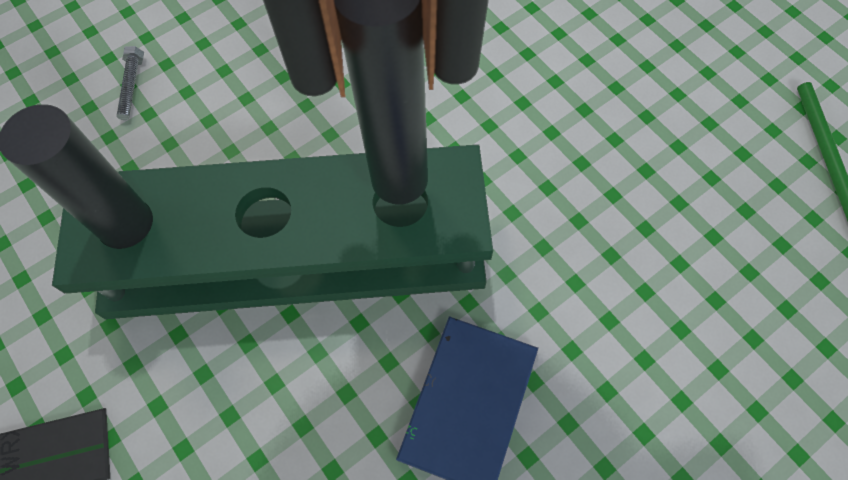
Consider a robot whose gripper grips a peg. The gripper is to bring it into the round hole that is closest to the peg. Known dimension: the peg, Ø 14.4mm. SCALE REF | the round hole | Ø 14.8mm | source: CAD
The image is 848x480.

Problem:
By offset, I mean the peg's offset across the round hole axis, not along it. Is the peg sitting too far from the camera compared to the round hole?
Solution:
Yes

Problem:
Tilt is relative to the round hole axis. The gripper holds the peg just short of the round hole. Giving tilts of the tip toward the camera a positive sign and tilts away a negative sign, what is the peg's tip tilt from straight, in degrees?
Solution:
-2°
